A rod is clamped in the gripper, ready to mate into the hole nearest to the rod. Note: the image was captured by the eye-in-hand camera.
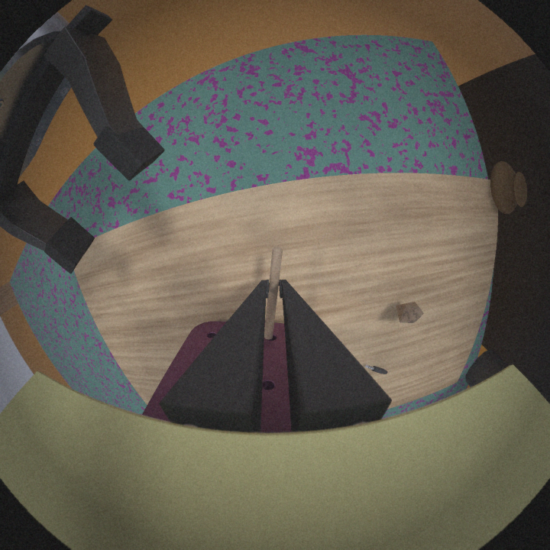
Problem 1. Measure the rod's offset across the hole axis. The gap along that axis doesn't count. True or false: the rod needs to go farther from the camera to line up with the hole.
True

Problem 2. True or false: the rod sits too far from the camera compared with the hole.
False

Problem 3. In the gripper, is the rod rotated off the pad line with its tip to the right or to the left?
Left

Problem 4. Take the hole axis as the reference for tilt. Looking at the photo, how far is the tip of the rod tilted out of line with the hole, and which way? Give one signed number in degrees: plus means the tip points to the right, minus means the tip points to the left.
-6°

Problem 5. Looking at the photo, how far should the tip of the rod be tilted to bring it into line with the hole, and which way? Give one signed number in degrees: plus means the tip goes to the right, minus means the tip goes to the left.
6°

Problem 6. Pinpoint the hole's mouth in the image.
(271, 337)

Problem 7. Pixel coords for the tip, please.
(268, 337)

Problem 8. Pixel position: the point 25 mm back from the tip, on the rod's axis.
(271, 311)

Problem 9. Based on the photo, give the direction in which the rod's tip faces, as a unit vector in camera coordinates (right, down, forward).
[-0.10, 0.93, 0.34]

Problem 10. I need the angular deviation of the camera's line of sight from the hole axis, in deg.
53°

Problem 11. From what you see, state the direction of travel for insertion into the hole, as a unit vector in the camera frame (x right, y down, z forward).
[0.01, 0.94, 0.34]

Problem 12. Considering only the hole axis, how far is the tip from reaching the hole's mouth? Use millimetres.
1.8 mm

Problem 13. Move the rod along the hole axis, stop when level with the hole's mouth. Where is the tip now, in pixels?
(268, 339)

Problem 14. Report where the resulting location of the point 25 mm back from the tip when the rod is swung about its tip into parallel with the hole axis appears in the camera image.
(267, 311)
